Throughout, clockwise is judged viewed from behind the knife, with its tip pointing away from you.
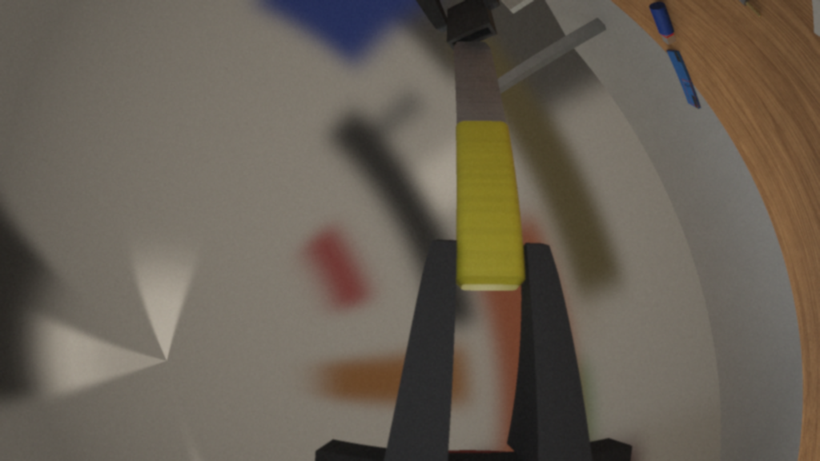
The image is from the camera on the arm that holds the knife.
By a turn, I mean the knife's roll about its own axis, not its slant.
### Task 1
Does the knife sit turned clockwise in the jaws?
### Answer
No

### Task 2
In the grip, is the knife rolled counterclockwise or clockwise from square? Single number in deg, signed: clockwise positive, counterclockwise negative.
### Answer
-3.6
